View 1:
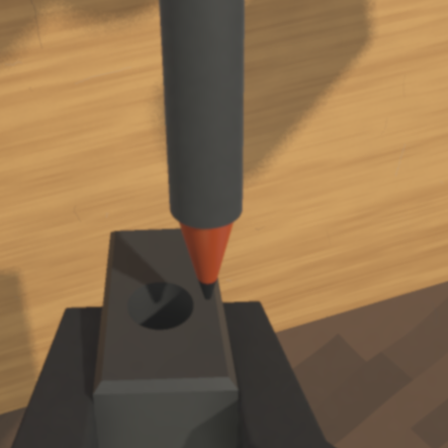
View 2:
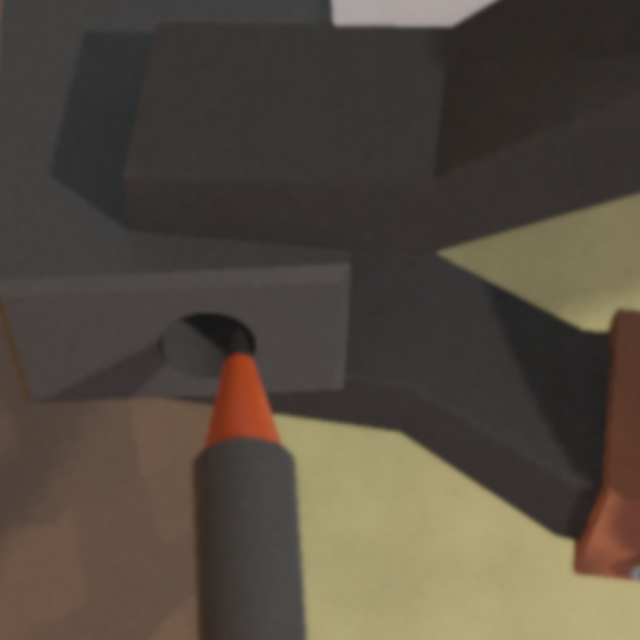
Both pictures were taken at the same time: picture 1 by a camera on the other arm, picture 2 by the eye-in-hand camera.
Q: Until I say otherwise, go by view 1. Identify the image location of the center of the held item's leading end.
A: (207, 297)
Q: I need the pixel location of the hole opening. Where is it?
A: (160, 304)
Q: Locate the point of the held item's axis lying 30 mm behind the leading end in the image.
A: (203, 92)
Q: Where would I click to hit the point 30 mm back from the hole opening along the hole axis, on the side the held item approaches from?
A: (151, 112)
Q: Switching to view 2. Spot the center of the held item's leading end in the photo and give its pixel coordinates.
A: (237, 331)
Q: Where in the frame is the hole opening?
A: (207, 346)
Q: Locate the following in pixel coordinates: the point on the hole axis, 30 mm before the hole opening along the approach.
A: (214, 623)
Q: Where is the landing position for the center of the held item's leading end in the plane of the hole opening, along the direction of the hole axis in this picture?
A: (236, 298)
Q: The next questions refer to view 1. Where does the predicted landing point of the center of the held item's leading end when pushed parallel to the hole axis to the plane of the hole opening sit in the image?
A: (207, 319)
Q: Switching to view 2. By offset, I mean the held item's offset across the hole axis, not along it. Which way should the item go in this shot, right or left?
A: It should go left.
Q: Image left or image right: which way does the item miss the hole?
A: Image right
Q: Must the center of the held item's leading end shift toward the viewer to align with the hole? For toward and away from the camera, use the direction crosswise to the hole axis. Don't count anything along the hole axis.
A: no
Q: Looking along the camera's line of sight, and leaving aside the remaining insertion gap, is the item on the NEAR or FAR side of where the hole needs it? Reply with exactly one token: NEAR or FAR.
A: NEAR
